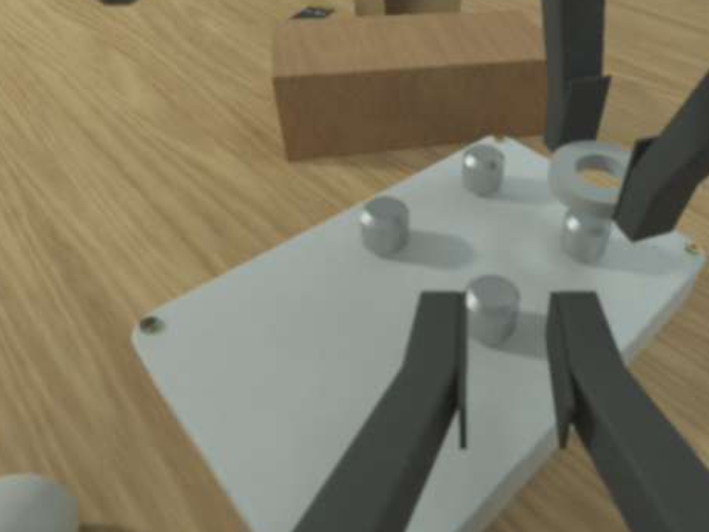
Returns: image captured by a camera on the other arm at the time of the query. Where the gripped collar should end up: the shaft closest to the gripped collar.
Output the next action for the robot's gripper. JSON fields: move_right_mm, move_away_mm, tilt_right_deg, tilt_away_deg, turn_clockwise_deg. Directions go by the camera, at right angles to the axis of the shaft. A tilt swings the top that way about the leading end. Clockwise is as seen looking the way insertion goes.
{"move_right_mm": 0.0, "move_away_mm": 0.0, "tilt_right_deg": 0, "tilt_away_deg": 0, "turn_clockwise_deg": 0}
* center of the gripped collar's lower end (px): (597, 186)
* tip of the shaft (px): (590, 215)
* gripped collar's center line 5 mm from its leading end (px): (601, 173)
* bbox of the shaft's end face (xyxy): [572, 204, 608, 227]
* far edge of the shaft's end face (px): (592, 204)
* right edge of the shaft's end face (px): (608, 220)
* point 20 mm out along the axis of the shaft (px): (603, 164)
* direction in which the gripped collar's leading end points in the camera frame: [-0.07, 0.77, 0.63]
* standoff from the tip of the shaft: 11.8 mm
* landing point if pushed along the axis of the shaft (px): (590, 215)
